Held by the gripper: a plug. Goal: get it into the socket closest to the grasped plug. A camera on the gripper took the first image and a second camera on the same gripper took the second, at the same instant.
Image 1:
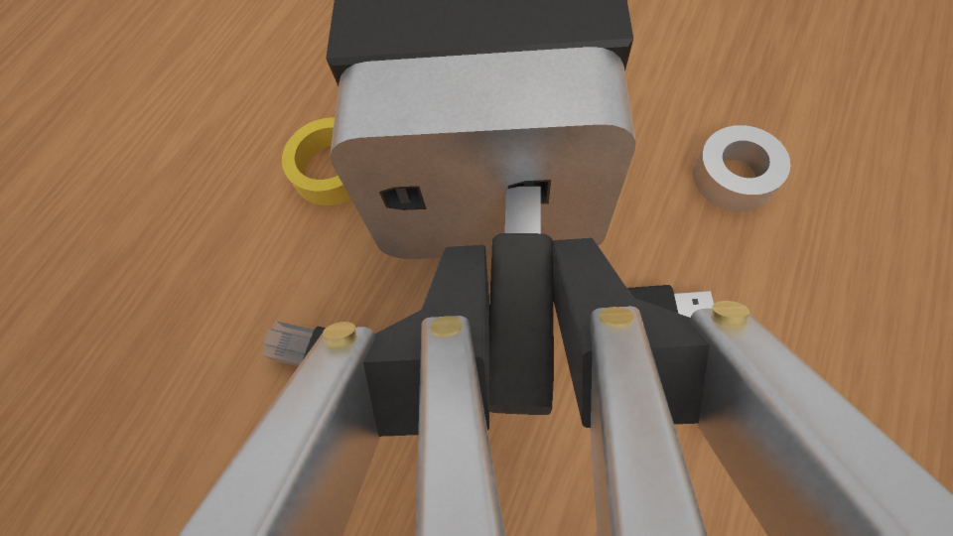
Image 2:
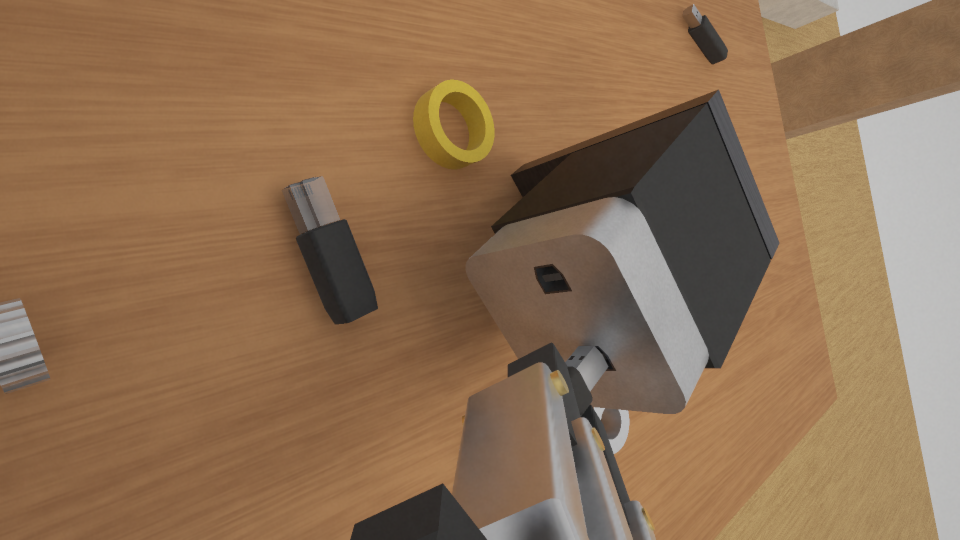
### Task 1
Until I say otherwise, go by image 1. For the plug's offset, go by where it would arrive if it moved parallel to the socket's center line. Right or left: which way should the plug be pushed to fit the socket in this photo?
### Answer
It should be pushed to the right.

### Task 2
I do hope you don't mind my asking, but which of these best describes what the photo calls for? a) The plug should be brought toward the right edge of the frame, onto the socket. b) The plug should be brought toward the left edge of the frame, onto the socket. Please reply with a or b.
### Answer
a

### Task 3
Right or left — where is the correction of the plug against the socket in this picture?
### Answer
Right

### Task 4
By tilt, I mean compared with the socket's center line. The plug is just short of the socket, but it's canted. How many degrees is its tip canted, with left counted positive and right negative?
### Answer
-3.3°

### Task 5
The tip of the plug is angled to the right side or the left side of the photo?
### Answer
It is angled to the right side.

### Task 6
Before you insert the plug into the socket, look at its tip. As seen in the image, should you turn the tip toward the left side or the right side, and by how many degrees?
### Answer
The left side, 3.3 degrees
